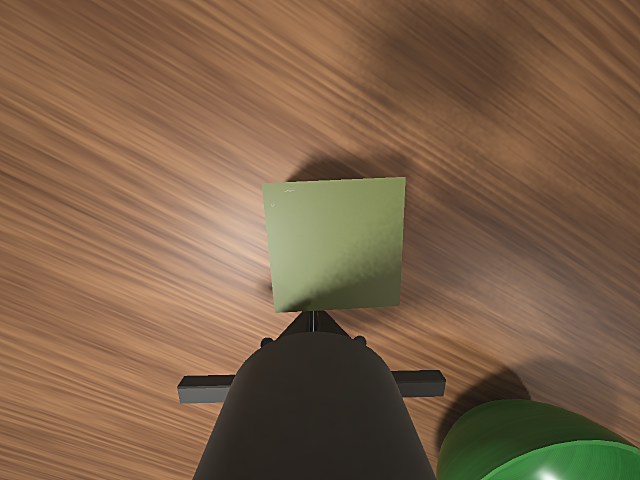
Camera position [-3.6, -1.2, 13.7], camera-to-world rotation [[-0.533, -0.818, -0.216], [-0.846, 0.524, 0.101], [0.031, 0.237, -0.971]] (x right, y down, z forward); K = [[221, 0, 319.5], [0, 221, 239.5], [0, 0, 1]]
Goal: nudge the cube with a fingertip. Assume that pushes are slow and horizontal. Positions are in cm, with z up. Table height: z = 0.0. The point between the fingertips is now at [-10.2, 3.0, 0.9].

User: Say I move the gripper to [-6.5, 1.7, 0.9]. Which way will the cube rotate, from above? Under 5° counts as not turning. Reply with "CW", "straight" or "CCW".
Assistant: CW

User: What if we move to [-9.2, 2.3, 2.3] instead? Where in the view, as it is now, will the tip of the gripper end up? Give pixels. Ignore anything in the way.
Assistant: [313, 305]

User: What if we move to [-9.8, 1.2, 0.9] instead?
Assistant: [334, 292]

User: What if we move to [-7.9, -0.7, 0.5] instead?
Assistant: [343, 249]
